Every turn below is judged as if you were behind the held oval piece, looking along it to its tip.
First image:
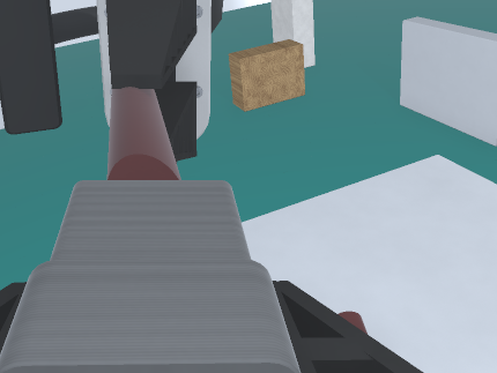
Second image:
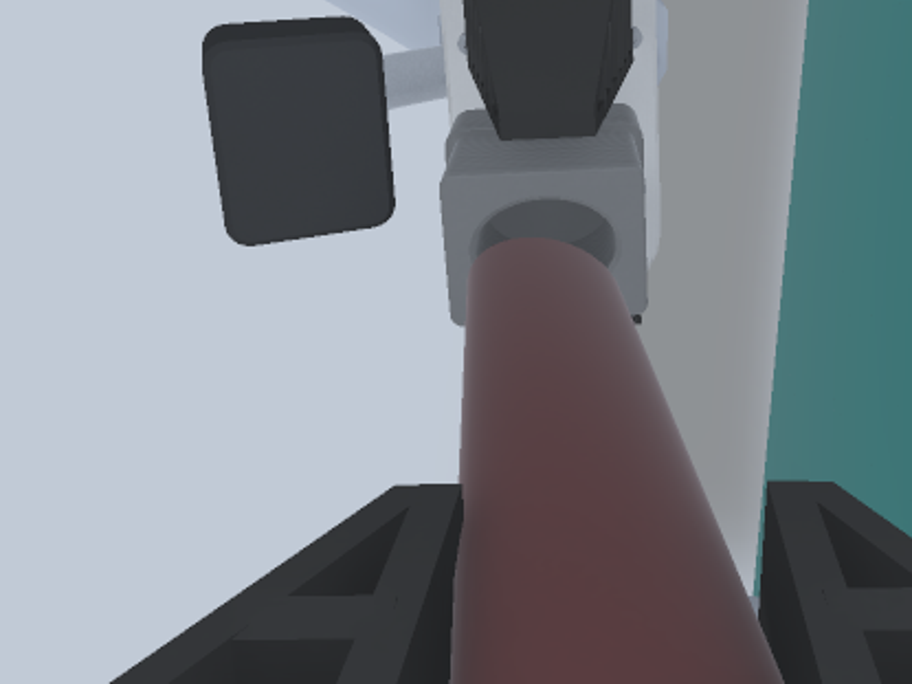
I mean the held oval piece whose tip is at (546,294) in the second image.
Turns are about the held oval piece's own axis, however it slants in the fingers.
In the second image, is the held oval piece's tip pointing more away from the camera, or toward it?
Away
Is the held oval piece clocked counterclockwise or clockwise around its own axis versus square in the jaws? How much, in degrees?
22° clockwise
